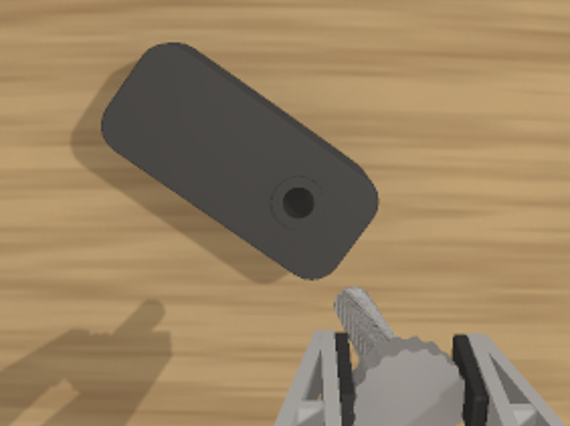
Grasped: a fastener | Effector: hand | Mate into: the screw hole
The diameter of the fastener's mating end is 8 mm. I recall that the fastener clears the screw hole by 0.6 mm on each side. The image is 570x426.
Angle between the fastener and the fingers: 9°

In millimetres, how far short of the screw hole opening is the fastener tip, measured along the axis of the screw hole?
Can't tell exactly when looking along the axis: about 63 to 93 mm. A look from the side would settle it.
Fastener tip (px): [352, 303]

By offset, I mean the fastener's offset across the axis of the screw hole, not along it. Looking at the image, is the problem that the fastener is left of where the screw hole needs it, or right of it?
It's right of it.

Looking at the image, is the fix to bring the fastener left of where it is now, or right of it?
The fix is to bring it left.
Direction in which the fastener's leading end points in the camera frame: [-0.16, -0.35, 0.93]
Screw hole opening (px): [298, 203]

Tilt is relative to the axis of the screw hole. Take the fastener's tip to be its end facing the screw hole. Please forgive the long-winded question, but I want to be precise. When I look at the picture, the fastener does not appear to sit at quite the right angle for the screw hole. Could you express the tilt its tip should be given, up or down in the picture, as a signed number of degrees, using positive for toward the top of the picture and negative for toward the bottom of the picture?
-4°

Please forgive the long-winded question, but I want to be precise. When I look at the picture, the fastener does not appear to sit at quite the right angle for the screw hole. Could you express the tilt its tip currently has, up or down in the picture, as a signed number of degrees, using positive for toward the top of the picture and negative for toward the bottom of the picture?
+4°
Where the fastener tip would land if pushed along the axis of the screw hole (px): [326, 225]

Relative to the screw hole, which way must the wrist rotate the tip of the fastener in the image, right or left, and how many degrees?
Right, 6 degrees

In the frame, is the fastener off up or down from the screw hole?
down
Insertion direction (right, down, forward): [-0.05, -0.28, 0.96]
